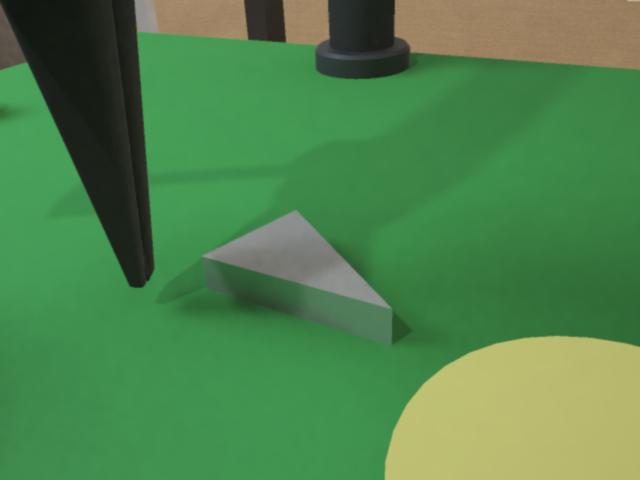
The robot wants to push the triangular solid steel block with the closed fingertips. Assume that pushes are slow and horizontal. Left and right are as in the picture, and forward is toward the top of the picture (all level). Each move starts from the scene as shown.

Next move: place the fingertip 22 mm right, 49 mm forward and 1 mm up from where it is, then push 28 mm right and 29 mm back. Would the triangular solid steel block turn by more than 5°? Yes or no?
No

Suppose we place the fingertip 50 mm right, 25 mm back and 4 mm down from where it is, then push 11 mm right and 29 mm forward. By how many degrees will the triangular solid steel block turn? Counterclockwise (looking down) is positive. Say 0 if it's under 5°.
0

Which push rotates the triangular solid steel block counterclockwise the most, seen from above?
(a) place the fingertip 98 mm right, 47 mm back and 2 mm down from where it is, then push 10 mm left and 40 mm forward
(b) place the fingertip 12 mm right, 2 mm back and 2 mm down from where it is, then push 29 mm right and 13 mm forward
(a)

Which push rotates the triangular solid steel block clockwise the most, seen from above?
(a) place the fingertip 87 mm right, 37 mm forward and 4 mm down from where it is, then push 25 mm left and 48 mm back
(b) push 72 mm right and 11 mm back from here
(a)

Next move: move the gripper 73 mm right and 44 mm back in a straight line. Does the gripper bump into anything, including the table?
No.
